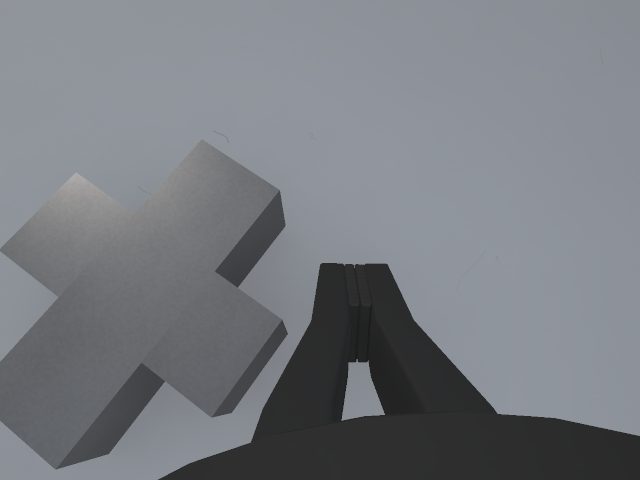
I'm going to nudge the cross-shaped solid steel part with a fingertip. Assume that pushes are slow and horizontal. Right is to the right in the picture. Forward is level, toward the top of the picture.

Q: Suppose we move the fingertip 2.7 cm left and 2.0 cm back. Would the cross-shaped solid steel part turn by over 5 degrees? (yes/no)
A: yes
